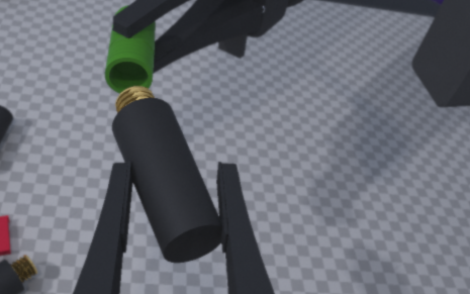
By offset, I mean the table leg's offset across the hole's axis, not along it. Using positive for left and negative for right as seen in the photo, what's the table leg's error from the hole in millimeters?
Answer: -3 mm
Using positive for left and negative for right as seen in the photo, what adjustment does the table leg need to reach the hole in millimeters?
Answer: +3 mm
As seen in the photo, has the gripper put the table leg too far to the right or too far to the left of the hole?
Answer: It has put it too far to the right.
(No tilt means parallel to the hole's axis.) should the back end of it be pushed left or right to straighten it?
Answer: left
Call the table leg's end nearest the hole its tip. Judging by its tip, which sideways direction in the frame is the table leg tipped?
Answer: Left
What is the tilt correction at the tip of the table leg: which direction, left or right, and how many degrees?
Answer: Right, 19.4°
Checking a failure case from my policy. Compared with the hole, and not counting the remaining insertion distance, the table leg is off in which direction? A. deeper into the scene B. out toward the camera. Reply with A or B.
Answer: B
